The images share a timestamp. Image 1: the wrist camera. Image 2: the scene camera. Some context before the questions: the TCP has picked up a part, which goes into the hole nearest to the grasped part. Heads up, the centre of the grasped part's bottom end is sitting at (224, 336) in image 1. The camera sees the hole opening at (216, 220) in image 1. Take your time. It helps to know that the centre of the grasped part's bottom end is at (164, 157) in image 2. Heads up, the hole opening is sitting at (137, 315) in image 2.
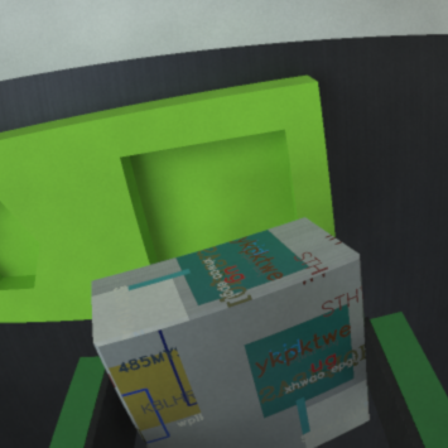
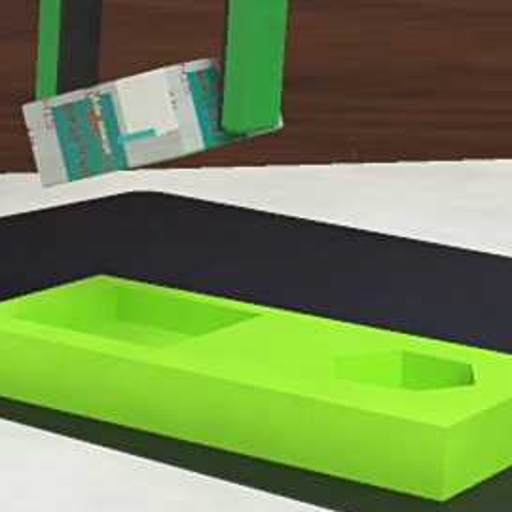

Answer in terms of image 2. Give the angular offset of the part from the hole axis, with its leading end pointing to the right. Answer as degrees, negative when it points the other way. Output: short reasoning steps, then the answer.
Leading end at (164, 157)
20 mm back along its center line: (145, 83)
If it were straight, that would be at (167, 82)
The difference has a component of 21.3 px to the left
At about 3.82 px/mm, that's 21.3 / 3.82 = 5.6 mm
Its back end leans asin(5.6 / 20) = 16° that way, so its leading end points to the right
Final answer: +16

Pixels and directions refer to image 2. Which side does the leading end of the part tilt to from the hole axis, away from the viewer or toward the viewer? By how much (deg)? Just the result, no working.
toward, 9°

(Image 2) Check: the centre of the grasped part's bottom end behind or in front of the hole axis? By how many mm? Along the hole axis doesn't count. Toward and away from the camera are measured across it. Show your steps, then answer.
Image 2: leading end at (164, 157), hole at (137, 315)
Image 1: leading end at (224, 336), hole at (216, 220)
Let g be the gap along the axis, d the offset away from image 2's camera, and s the offset to the right in image 2
s ≈ 5.5 mm
In image 2 it looks 41.7 mm out along the axis: 0.97 g + 0.24 d = 41.7
In image 1 it looks 3.6 mm across the axis (right is positive): 0.76 d - 0.65 s = 3.6
Solving: g = 40.7 mm, d = 9.4 mm
Final answer: behind, 9.4 mm

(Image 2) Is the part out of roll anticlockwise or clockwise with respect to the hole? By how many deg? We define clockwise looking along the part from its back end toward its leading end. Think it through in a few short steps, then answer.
Across its leading end, its midline runs from (97, 173) to (234, 141)
Matched to the hole, that would run from (97, 173) to (234, 141)
So it's rolled about 0°
Final answer: 0°
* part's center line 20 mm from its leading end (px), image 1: (256, 391)
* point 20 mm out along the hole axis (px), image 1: (214, 253)
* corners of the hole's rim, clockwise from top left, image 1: (119, 157), (285, 129), (305, 273), (159, 295)
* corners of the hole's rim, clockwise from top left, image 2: (7, 316), (116, 285), (264, 314), (160, 349)
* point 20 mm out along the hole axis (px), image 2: (140, 241)
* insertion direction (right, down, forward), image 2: [-0.04, 0.98, 0.20]
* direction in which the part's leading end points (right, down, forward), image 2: [0.24, 0.97, 0.05]
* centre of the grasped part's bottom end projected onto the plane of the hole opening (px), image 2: (158, 307)
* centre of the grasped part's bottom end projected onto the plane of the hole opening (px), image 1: (225, 250)
